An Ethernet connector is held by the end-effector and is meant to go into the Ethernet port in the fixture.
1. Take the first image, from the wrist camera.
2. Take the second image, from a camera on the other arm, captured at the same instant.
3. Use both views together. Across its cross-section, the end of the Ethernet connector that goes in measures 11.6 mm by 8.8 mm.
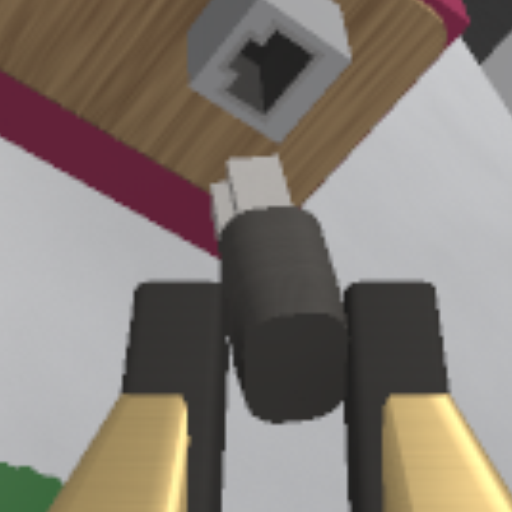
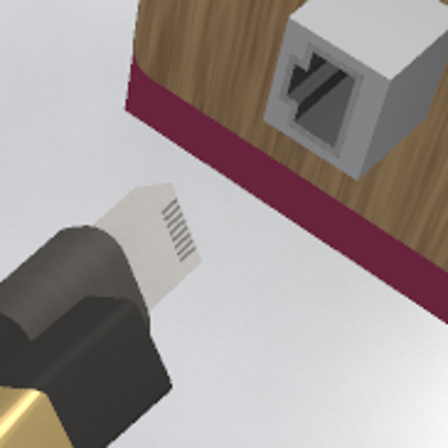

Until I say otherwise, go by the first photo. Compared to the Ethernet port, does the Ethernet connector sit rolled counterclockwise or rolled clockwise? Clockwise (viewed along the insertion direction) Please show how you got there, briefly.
Across its tip, its midline runs from (219, 197) to (286, 191)
Matched to the Ethernet port, that would run from (226, 179) to (279, 209)
So it's rolled about 38° counterclockwise
Answer: counterclockwise

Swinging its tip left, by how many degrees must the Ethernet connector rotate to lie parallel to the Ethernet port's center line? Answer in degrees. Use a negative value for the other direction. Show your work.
Tip at (253, 194)
30 mm back along its center line: (289, 342)
If it were straight, that would be at (266, 348)
The difference has a component of 23.2 px right
At about 8.87 px/mm, that's 23.2 / 8.87 = 2.6 mm
Its rear end leans asin(2.6 / 30) = 5° that way, so its tip points left
Answer: -5
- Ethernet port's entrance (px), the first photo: (270, 73)
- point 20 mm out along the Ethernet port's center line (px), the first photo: (279, 147)
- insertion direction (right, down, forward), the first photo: [-0.07, -0.69, 0.72]
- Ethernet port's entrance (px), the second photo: (323, 101)
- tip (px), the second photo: (169, 223)
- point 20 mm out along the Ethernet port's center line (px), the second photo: (236, 177)
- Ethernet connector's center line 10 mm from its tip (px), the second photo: (126, 263)
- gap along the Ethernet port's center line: 30.2 mm
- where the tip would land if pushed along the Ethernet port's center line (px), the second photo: (303, 107)
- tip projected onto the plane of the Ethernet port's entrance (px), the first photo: (242, 78)

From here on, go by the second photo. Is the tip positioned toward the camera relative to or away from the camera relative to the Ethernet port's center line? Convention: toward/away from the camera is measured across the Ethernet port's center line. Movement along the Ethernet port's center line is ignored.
away
